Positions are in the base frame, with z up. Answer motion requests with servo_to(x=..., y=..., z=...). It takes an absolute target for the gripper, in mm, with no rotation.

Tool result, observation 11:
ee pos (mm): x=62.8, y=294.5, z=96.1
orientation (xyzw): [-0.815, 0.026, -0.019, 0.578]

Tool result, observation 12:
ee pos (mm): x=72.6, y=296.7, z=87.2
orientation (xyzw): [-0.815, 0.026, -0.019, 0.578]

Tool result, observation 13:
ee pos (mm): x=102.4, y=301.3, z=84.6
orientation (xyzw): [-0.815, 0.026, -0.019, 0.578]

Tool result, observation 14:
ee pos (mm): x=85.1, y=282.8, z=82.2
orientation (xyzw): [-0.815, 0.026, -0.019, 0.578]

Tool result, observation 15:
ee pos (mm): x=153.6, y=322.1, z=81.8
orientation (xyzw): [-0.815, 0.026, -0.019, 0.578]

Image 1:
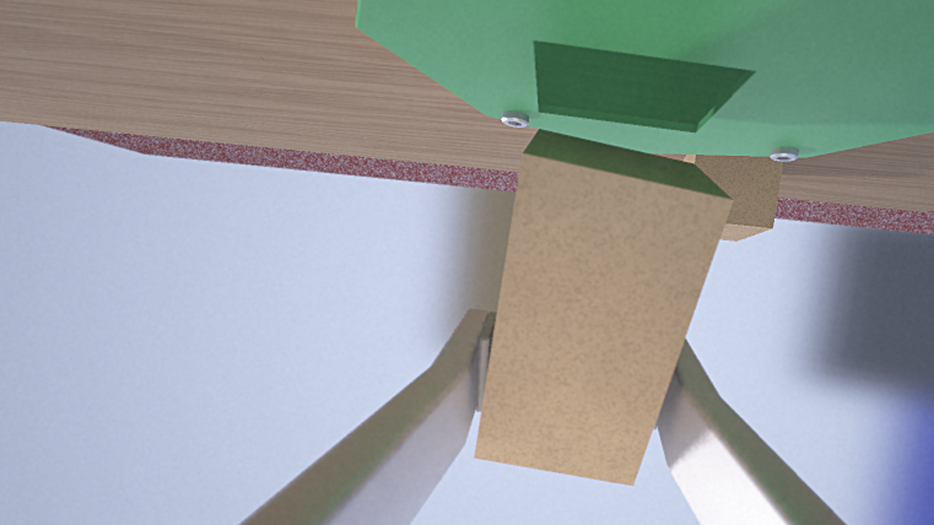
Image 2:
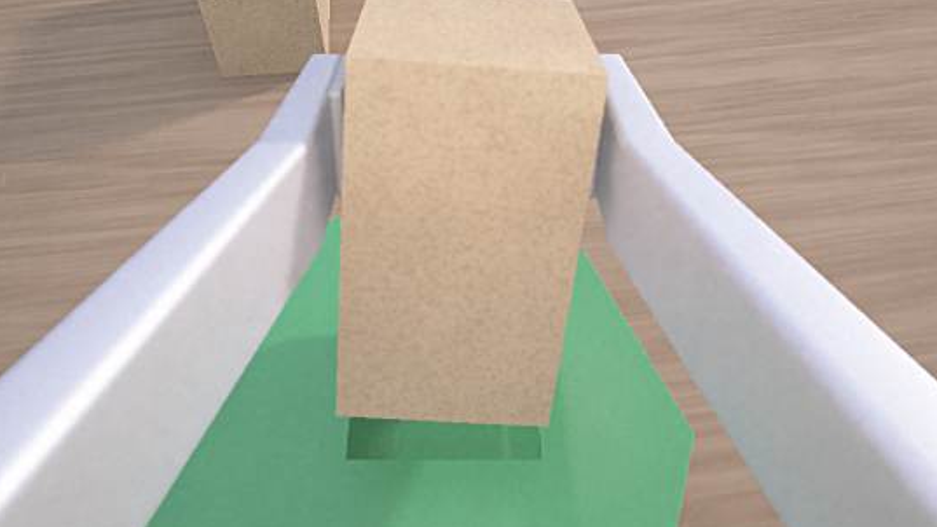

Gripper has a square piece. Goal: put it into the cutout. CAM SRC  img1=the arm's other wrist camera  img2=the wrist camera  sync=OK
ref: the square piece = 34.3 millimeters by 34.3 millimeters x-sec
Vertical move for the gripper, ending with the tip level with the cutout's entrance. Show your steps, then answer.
Now at x=153.6, y=322.1, z=81.8
Move by x=0.0, y=0.0, z=-12.2
x: 153.6 + 0.0 = 153.6
y: 322.1 + 0.0 = 322.1
z: 81.8 - 12.2 = 69.6
So: servo_to(x=153.6, y=322.1, z=69.6)
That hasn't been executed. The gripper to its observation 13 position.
servo_to(x=102.4, y=301.3, z=84.6)
